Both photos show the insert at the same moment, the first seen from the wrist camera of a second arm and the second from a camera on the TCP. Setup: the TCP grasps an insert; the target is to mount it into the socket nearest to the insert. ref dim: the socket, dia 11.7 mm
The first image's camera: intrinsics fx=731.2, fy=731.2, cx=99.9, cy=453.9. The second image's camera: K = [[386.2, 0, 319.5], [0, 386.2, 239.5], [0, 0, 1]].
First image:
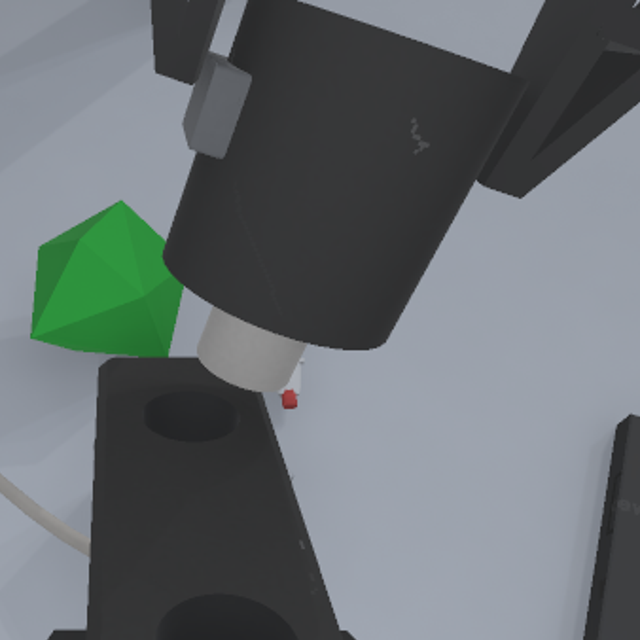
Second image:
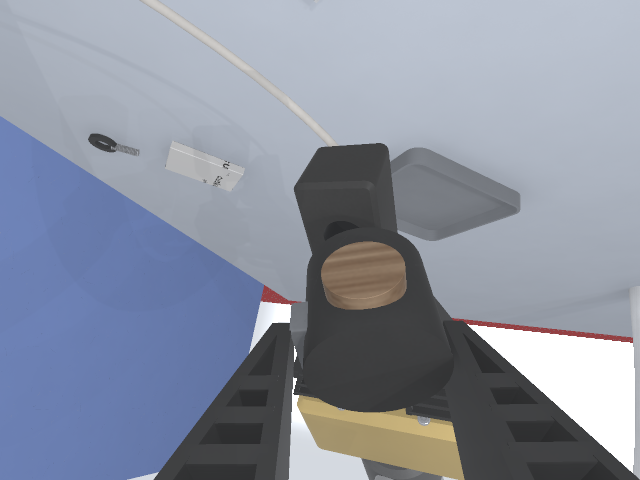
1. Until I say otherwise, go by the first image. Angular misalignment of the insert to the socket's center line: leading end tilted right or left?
Left
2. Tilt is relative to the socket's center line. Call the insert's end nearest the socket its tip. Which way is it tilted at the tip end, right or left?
left
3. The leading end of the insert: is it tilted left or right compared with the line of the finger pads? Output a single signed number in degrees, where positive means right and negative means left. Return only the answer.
0
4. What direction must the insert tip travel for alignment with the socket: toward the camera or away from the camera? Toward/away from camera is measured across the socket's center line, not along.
Toward
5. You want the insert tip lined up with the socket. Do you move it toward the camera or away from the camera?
Toward
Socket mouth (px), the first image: (190, 415)
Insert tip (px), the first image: (241, 367)
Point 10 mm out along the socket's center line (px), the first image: (194, 339)
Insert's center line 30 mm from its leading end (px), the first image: (359, 97)
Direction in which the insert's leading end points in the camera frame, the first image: [-0.27, 0.79, 0.55]
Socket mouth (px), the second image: (344, 238)
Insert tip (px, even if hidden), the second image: (360, 246)
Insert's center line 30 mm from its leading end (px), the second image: (374, 347)
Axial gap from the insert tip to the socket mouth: 5 mm
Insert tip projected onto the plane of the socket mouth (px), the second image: (365, 233)
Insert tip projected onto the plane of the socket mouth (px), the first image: (237, 406)
